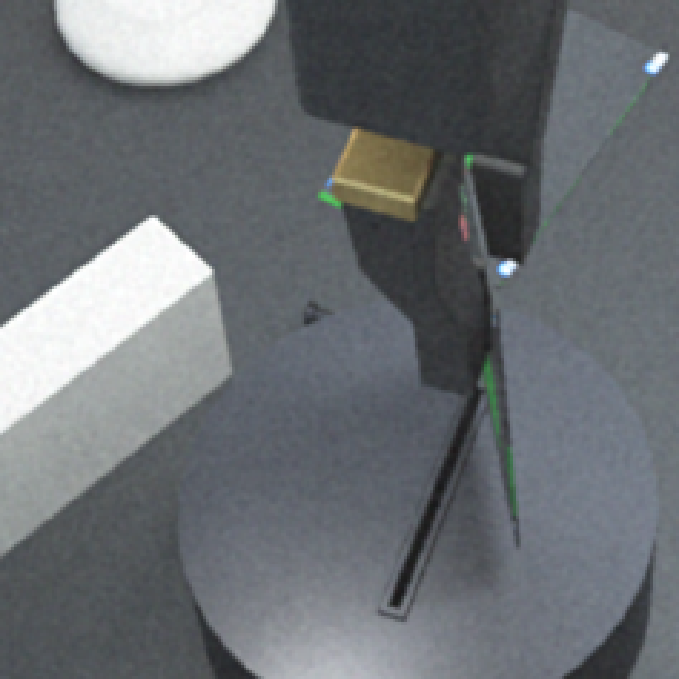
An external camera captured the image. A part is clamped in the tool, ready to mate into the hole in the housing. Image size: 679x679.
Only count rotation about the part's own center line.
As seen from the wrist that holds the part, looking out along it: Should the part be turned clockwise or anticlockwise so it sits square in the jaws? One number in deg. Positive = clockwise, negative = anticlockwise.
28.3
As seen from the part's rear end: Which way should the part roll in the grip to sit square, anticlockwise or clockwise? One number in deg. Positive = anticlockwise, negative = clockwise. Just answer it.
-28.3
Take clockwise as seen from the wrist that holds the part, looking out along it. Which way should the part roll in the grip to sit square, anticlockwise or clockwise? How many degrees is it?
Clockwise, 28.3 degrees
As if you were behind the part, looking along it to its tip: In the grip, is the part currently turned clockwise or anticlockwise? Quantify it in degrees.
Anticlockwise, 28.3 degrees
